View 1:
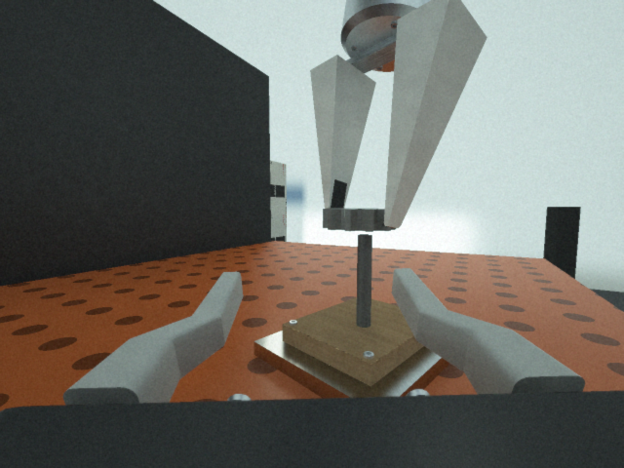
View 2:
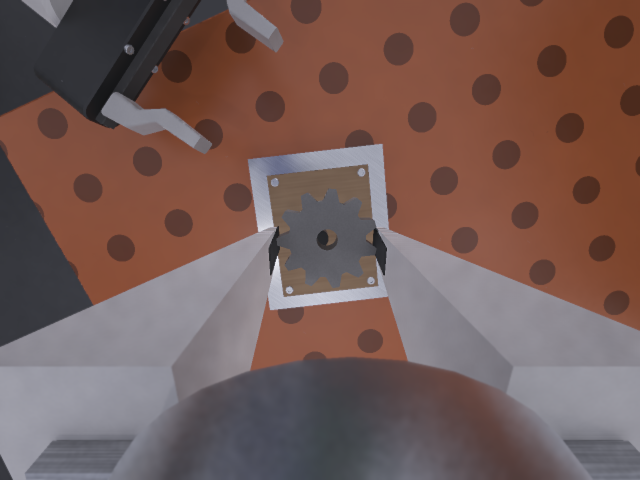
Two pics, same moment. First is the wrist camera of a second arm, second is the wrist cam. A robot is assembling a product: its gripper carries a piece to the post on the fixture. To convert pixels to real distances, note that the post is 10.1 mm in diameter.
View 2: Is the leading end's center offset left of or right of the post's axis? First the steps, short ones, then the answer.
Leading end at (326, 235), post at (319, 238)
Gap along the axis ≈ 4.2 mm
Pushed straight on, it lands at (326, 234)
Its miss has a component of 6.9 px right
Scale that way ≈ 1.83 px/mm
Offset = 6.9 / 1.83 = 3.8 mm
Final answer: right
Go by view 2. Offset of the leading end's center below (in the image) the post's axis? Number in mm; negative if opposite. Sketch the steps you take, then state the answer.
Leading end at (326, 235), post at (319, 238)
Gap along the axis ≈ 4.2 mm
Pushed straight on, it lands at (326, 234)
Its miss has a component of 4.2 px up in the image
Scale that way ≈ 1.81 px/mm
Offset = 4.2 / 1.81 = 2.3 mm
Final answer: -2.3
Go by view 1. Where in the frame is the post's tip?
(364, 234)
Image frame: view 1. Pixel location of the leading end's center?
(358, 228)
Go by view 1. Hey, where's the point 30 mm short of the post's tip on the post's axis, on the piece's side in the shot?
(365, 190)
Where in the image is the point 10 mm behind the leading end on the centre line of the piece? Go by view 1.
(358, 213)
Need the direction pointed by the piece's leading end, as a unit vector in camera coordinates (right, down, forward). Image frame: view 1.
[0.00, 0.99, 0.11]
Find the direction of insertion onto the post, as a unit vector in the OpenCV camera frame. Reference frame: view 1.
[0.00, 1.00, 0.09]
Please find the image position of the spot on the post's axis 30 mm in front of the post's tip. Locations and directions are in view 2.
(320, 249)
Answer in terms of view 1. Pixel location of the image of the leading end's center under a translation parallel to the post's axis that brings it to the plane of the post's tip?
(358, 234)
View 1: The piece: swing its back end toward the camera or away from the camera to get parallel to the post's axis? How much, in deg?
away, 1 degree
